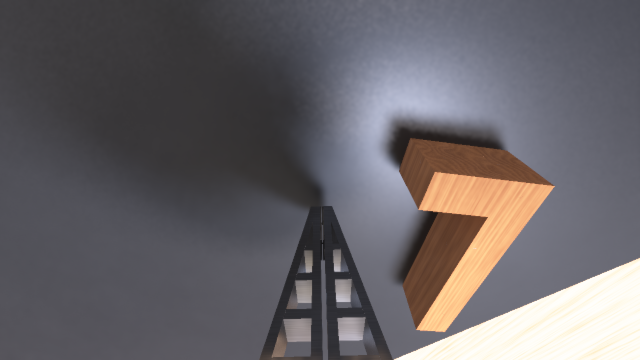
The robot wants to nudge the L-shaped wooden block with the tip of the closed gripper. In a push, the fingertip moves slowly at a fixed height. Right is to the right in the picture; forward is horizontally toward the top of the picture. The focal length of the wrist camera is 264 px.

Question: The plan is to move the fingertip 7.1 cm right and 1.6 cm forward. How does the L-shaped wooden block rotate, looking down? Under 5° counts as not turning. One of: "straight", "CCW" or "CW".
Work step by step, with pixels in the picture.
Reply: The push goes from [321, 216] to [493, 185].
In the picture, it goes mostly right.
The center of mass is at [454, 236]. Projected to the push's height, it's at [450, 228].
The push's line passes above the center of mass.
Pushing right, above the center of mass, turns it clockwise.
Answer: CW

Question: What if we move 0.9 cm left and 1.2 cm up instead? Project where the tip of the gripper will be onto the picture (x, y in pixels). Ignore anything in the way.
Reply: [299, 235]

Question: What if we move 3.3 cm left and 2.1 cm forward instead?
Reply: [239, 177]

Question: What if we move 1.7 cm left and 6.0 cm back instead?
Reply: [292, 297]
